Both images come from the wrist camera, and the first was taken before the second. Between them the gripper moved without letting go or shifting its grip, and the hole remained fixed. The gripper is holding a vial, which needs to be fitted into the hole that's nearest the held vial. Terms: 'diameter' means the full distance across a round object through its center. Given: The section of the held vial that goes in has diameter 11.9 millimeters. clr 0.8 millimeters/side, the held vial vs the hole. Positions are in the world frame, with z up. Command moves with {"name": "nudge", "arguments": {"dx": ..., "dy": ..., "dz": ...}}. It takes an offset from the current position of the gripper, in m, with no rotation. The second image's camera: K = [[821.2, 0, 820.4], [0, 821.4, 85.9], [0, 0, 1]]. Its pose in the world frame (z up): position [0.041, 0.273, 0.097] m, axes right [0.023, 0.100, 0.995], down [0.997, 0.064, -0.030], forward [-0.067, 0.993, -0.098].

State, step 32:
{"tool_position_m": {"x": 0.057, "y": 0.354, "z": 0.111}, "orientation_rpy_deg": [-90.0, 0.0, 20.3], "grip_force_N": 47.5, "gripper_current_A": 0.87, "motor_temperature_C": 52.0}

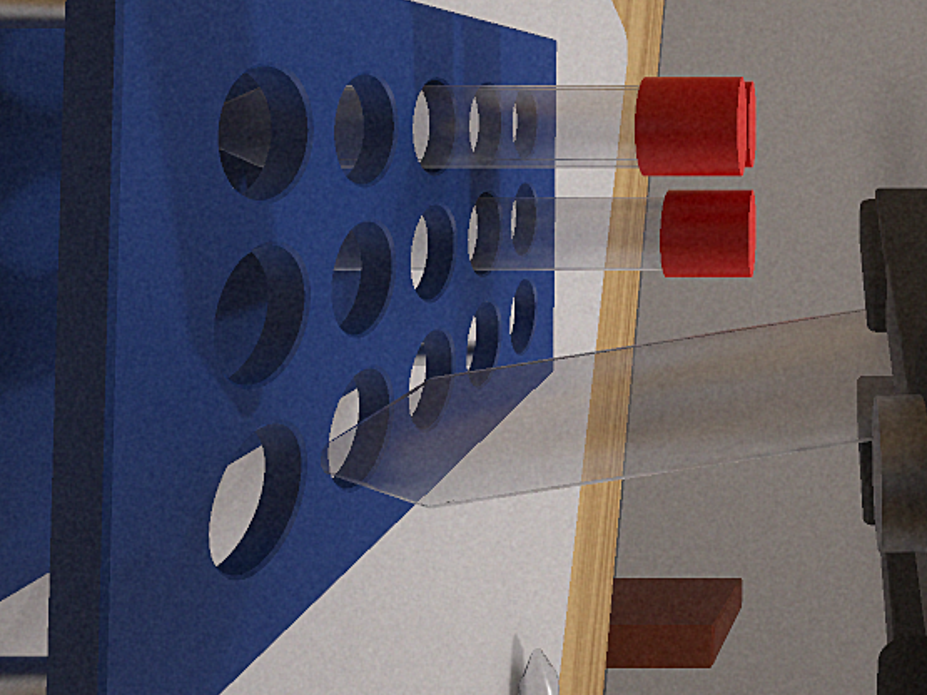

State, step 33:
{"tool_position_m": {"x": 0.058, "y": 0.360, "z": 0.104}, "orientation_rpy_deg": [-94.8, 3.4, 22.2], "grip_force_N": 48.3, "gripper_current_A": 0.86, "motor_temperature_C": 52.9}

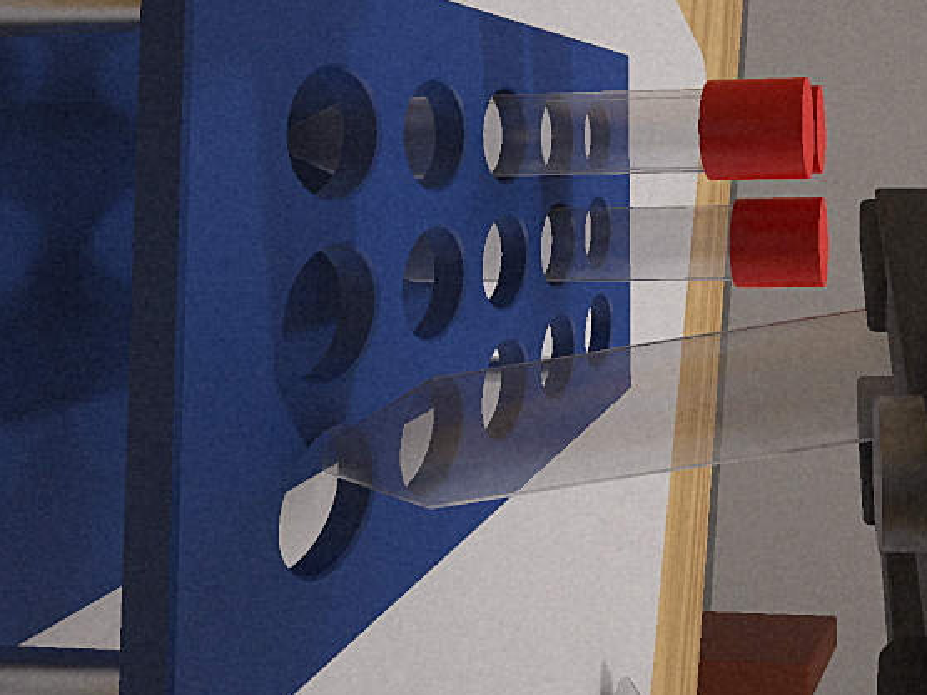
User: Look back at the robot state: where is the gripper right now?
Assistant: {"x": 0.058, "y": 0.360, "z": 0.104}
